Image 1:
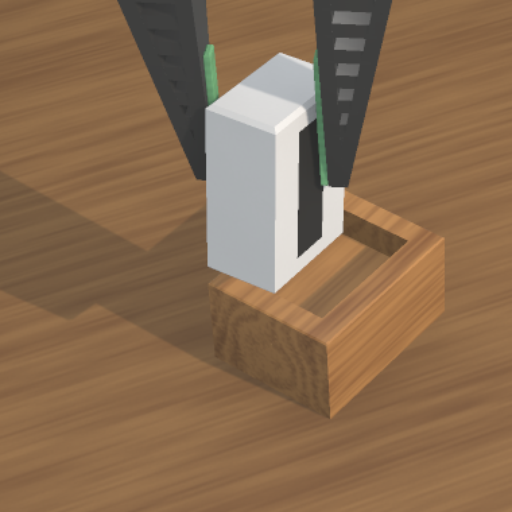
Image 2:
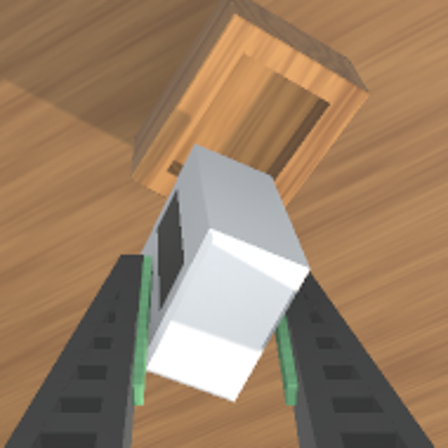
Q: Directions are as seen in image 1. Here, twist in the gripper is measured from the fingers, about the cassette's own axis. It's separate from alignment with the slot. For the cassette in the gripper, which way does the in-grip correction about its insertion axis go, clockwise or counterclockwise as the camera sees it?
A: counterclockwise
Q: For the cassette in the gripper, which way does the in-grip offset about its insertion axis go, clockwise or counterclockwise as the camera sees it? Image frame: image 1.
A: clockwise
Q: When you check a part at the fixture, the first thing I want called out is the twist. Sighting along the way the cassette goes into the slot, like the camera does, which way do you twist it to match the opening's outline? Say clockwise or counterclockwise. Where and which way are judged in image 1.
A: clockwise
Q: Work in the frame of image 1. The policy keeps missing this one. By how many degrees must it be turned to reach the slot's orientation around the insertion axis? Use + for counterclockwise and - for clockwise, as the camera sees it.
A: -6°
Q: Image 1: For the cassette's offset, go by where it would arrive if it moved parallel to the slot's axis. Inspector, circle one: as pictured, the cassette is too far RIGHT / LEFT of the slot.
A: Left
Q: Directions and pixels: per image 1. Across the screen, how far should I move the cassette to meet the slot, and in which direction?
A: 11 mm to the right
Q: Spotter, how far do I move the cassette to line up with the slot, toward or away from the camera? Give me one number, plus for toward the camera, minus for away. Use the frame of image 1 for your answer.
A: -10 mm
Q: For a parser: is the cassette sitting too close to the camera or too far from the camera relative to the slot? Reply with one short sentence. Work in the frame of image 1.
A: It is too close to the camera.
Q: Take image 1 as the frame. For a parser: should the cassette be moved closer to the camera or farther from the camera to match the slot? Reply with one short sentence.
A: It should be moved farther from the camera.
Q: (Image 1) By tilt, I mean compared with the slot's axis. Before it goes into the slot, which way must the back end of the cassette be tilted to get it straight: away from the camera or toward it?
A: The back end must be tilted 6° toward the camera.
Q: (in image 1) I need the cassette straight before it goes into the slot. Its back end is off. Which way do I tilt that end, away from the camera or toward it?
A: Toward the camera.
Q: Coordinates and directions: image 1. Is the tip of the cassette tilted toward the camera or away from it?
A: toward
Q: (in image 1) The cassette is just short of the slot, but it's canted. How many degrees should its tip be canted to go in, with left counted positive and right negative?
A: -3°
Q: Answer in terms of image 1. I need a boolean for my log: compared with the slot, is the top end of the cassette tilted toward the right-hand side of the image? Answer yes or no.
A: yes
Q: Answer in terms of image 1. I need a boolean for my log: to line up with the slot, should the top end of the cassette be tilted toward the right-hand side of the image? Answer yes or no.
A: no
